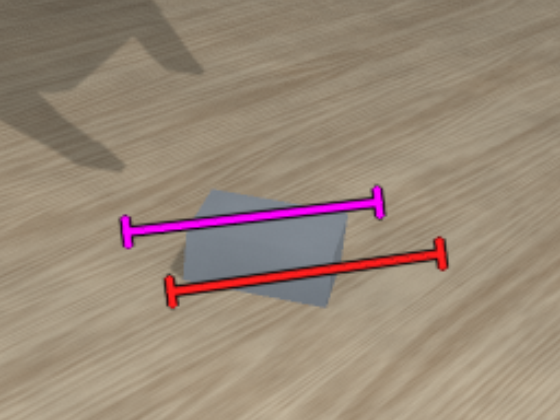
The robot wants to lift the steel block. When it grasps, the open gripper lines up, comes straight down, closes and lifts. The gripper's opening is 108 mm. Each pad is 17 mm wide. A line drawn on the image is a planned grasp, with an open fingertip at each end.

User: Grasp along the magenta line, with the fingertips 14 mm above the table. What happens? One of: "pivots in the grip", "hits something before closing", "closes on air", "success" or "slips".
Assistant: slips
